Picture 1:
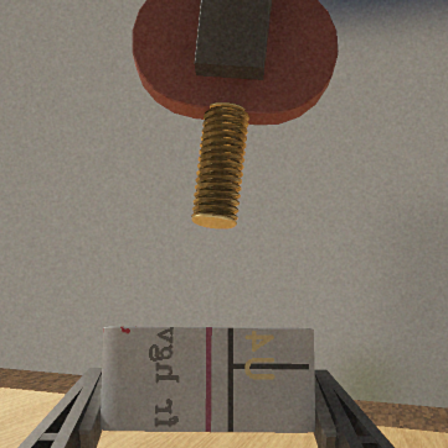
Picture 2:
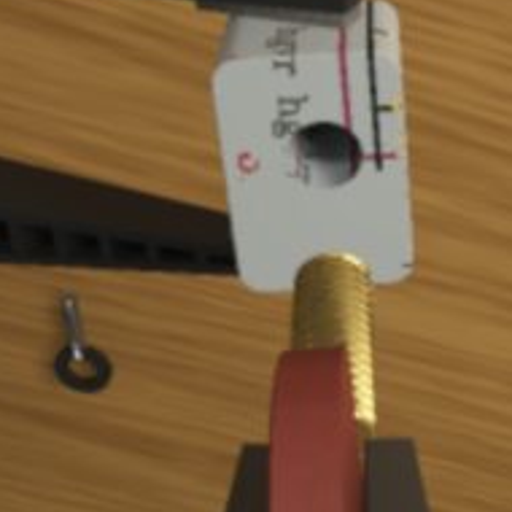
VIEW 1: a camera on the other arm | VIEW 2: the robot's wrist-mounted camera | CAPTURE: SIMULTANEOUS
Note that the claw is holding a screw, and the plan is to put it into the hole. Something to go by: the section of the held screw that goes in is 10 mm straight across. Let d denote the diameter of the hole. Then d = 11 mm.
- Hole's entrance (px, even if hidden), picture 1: [190, 332]
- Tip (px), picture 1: [213, 223]
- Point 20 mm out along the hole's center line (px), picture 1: [191, 235]
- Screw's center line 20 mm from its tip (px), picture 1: [224, 133]
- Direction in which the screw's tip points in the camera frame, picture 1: [-0.11, 0.98, -0.13]
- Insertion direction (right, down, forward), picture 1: [-0.01, 0.99, -0.13]
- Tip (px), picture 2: [333, 280]
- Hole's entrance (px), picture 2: [324, 155]
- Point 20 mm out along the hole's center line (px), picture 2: [318, 236]
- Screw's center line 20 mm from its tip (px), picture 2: [330, 404]
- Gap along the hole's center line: 23 mm
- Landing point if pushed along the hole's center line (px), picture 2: [337, 182]
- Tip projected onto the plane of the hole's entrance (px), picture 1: [213, 332]
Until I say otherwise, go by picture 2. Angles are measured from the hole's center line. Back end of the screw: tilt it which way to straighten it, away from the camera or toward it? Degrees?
Toward the camera, 6°
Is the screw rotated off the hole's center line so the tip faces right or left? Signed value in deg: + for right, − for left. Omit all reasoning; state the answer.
-1
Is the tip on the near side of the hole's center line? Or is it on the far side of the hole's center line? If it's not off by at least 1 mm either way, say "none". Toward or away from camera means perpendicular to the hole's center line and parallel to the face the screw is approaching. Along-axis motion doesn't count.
Far side
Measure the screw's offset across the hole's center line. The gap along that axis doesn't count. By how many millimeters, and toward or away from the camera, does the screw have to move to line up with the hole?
4 mm toward the camera.
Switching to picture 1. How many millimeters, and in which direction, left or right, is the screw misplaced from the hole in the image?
5 mm, right
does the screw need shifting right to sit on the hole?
no
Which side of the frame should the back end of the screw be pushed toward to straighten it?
Left
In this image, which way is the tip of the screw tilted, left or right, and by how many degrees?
Left, 6 degrees
